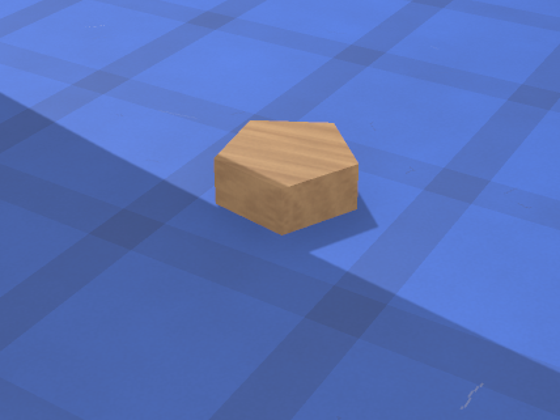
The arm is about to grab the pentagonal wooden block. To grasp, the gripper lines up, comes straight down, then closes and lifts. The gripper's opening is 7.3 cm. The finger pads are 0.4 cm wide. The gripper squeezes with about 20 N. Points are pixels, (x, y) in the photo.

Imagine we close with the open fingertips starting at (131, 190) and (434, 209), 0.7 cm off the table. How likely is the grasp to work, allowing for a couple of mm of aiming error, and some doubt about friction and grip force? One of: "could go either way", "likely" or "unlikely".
unlikely
